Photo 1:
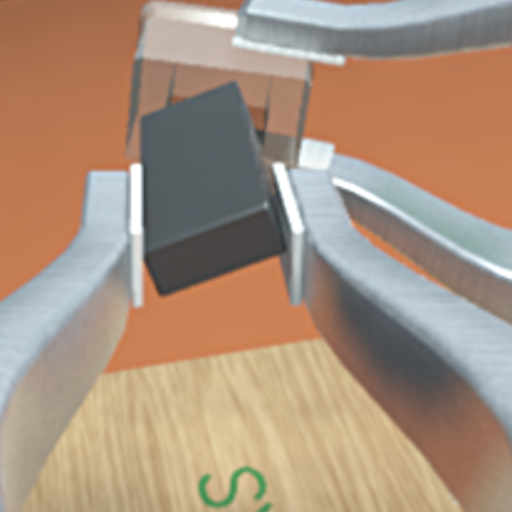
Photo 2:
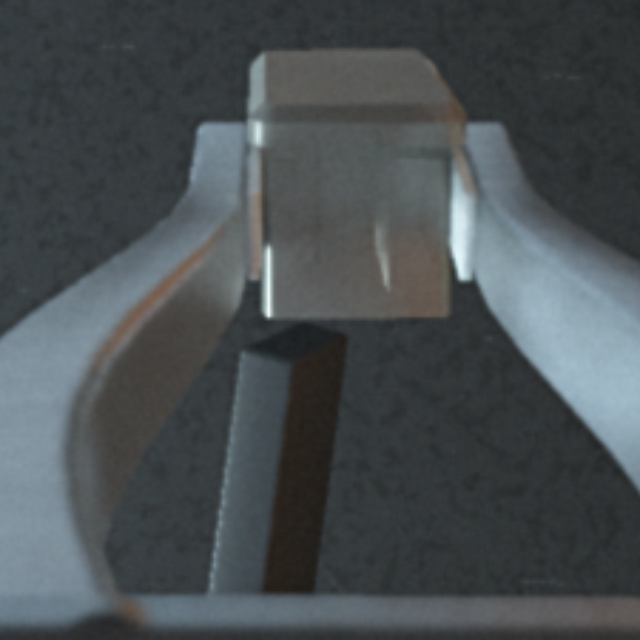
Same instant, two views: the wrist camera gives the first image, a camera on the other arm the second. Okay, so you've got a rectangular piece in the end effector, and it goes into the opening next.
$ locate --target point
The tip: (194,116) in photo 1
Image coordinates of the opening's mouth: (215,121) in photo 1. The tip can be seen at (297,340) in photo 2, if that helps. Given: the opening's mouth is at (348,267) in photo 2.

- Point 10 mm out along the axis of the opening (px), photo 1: (211,150)
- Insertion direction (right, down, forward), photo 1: [0.16, -0.41, 0.90]
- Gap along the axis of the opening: 11 mm
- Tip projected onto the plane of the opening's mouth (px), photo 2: (297,258)
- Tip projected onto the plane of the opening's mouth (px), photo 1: (200,87)
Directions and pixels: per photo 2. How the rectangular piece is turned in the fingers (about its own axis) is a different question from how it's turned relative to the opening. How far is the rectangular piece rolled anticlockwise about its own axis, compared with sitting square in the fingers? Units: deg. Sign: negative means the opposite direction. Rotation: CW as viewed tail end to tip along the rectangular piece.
22
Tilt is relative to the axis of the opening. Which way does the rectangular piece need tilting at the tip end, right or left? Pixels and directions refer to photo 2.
Left
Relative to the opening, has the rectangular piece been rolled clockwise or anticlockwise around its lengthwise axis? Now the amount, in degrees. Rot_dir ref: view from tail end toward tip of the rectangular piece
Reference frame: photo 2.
Anticlockwise, 28°
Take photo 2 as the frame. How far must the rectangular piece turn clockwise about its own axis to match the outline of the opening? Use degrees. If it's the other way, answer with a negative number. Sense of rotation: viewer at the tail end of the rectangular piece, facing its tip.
28
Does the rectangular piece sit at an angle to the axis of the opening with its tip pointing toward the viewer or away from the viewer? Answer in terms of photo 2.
Away
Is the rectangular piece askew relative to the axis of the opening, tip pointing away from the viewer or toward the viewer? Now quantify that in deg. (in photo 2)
Away, 8°
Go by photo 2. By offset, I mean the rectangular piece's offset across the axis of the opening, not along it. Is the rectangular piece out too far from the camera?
Yes
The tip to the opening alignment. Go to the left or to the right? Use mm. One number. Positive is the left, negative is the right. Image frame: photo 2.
-6
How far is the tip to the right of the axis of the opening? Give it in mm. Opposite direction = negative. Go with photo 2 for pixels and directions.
-6
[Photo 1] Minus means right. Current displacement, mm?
4 mm
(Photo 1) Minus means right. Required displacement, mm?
-4 mm
